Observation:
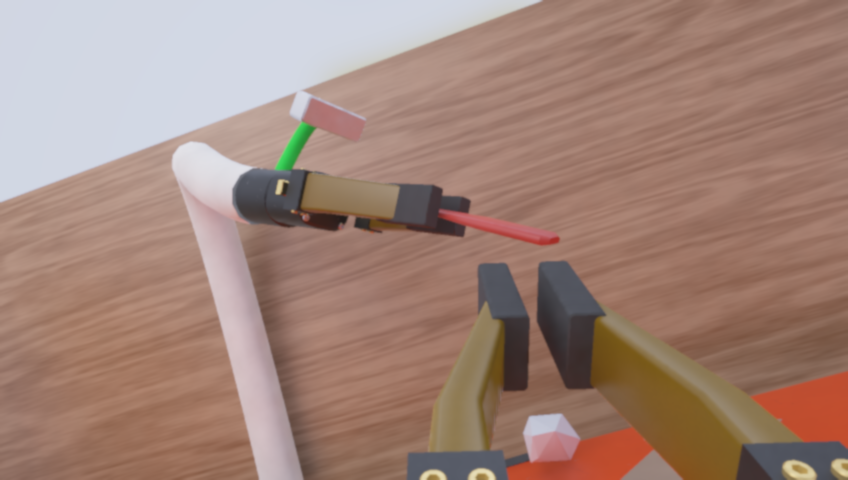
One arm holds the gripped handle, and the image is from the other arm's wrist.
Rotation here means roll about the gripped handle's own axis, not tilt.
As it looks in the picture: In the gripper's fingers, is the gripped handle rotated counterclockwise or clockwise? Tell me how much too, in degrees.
Counterclockwise, 19°

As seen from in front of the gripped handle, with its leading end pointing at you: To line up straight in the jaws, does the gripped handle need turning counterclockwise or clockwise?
Clockwise

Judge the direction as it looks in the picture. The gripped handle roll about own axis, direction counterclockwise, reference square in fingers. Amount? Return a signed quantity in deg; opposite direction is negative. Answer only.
+19
